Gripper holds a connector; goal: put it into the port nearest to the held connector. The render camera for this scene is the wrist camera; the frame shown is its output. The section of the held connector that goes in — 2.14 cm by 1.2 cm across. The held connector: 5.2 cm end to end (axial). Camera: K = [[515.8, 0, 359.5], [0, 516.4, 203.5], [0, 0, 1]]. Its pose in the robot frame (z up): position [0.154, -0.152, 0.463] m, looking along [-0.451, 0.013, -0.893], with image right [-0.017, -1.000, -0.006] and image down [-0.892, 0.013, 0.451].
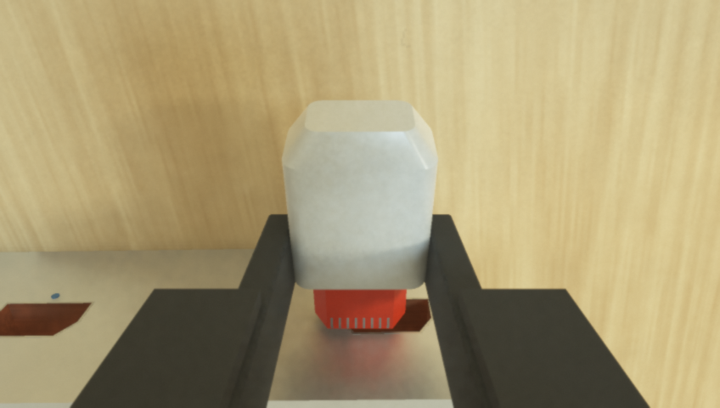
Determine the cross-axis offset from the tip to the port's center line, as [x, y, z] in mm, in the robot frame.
[0.0, -6.3, -0.7]
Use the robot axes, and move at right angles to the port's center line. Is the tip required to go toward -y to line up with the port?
Yes
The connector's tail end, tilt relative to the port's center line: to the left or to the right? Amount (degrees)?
1° right
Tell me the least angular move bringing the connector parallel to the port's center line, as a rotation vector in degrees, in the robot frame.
[0, 10, 1]
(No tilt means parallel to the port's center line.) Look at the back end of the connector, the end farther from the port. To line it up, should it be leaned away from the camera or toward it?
Away
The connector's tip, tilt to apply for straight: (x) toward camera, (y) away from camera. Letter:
x
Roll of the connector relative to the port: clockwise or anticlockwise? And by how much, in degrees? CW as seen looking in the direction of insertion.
0°
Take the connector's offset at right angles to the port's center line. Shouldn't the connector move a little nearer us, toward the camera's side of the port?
No
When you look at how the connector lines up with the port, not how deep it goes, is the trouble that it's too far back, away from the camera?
No
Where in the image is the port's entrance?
(385, 315)
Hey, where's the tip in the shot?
(360, 309)
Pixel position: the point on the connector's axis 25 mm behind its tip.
(360, 229)
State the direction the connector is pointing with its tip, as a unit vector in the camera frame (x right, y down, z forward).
[0.00, 0.80, 0.60]
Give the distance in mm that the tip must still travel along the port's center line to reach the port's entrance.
2.4 mm
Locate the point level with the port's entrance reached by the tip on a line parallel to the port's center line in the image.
(360, 317)
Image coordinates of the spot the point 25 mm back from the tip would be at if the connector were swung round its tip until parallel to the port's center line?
(357, 217)
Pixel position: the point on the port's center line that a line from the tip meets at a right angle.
(385, 307)
